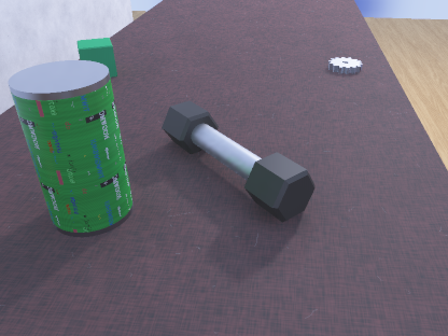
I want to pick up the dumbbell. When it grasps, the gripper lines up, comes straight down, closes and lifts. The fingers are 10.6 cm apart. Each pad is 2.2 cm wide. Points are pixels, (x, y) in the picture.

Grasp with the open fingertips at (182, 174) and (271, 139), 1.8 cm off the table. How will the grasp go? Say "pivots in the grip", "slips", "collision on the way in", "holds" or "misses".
holds
